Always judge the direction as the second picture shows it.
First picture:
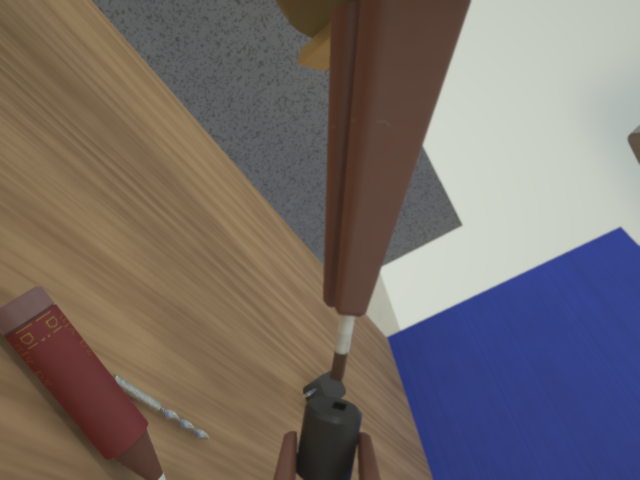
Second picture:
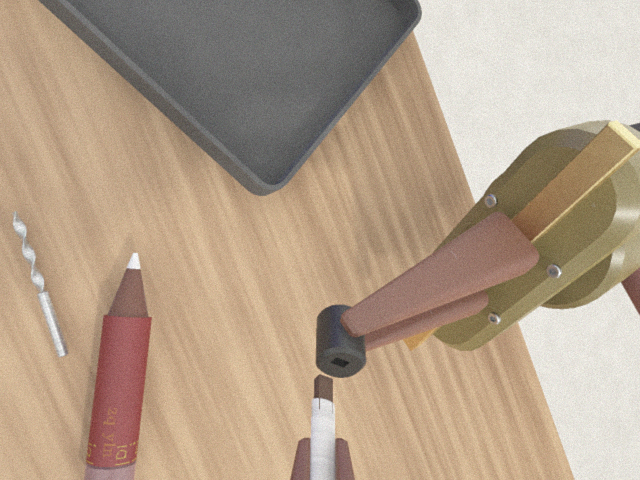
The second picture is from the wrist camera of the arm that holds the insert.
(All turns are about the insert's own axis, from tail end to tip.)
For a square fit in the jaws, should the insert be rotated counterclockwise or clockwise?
Counterclockwise
